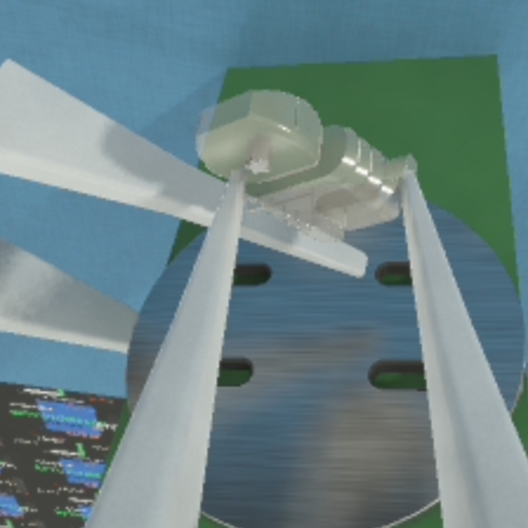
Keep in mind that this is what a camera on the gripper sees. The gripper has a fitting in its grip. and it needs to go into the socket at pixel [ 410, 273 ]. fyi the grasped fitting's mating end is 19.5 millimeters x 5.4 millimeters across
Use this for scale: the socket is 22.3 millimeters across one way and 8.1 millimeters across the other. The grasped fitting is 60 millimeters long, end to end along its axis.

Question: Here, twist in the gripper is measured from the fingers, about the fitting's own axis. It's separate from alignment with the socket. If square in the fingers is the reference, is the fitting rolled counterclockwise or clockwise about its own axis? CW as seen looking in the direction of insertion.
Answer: clockwise
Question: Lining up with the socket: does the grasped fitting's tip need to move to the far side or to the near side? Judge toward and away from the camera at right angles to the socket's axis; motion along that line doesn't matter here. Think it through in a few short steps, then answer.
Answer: Tip at (371, 217), socket at (410, 273)
Gap along the axis ≈ 48.2 mm
Pushed straight in, it lands at (387, 314)
Its miss has a component of 37.6 px to the near side
Scale that way ≈ 2.53 px/mm
Offset = 37.6 / 2.53 = 14.9 mm
So: far side
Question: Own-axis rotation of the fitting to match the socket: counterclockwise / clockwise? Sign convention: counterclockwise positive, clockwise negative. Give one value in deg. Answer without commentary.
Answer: +4
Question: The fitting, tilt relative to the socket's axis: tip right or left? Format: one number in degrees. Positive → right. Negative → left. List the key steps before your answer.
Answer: Tip at (371, 217)
50 mm back along its center line: (252, 133)
If it were straight, that would be at (350, 79)
The difference has a component of 104.0 px left
At about 4.2 px/mm, that's 104.0 / 4.2 = 24.8 mm
Its back end leans asin(24.8 / 50) = 30° that way, so its tip points right
So: +30
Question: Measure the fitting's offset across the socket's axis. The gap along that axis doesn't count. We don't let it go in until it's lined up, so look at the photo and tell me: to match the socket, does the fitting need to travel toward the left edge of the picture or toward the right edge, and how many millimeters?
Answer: Toward the right edge, 9.4 mm
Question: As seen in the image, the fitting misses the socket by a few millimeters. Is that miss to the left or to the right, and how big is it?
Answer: To the left, 9.4 mm
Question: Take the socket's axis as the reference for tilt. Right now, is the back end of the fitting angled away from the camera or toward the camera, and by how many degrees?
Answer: Toward the camera, 9 degrees
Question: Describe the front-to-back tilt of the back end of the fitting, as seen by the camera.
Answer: Leaning toward the camera
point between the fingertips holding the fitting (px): (323, 178)
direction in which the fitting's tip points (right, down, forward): [0.60, 0.46, 0.65]
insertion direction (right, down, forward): [0.14, 0.72, 0.68]
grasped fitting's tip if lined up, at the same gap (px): (399, 174)
